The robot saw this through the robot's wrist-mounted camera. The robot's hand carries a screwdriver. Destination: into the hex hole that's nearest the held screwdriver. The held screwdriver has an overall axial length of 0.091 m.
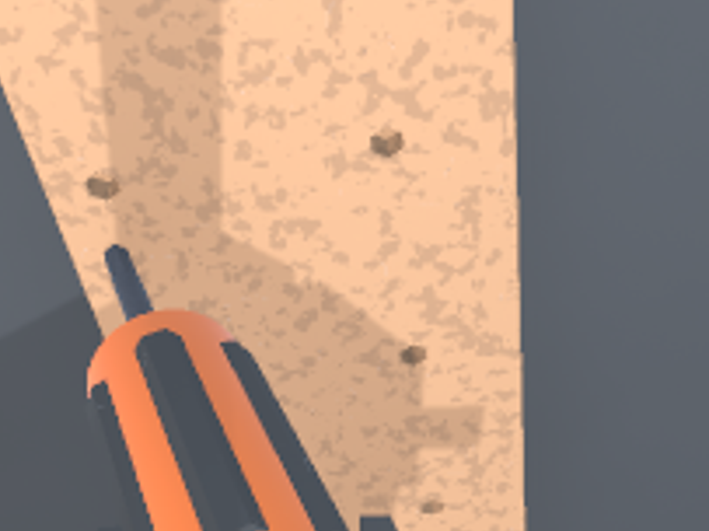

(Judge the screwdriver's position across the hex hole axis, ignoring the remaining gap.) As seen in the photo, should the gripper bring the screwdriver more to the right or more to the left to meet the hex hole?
It should bring it more to the left.
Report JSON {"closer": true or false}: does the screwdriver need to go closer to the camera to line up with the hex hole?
{"closer": true}
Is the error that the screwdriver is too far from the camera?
Yes
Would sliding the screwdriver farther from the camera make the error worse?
Yes
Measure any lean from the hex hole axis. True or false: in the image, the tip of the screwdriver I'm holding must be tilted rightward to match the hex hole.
True
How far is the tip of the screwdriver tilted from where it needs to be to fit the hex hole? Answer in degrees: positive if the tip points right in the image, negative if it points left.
-10.6°
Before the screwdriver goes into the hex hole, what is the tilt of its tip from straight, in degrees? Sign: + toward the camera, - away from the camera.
-18.2°
